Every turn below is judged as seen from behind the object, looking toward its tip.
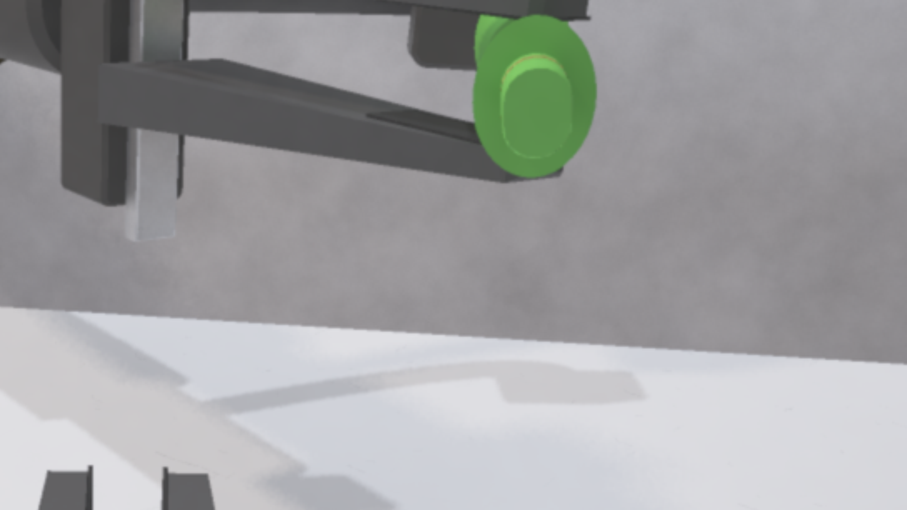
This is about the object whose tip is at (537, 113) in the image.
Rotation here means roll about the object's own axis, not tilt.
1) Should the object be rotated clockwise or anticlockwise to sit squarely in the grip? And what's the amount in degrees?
Anticlockwise, 8°

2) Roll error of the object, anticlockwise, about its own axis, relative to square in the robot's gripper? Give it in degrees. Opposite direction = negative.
-8
